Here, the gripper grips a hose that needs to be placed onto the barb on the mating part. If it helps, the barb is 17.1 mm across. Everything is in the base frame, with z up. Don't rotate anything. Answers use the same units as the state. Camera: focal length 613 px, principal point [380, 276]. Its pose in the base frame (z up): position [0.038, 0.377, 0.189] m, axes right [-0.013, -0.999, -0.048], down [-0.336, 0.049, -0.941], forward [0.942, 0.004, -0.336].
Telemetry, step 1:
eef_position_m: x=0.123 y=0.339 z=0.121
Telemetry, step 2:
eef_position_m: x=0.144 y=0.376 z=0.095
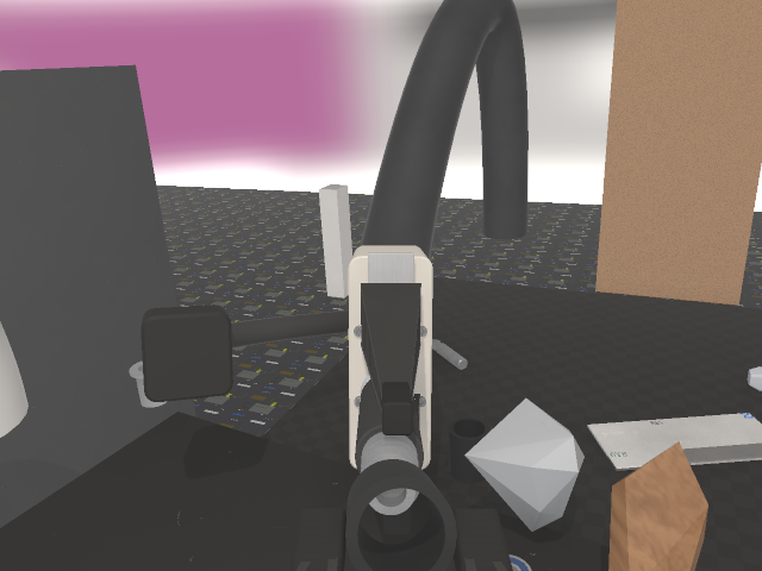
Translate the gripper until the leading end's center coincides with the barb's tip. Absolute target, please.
x=0.159 y=0.376 z=0.087
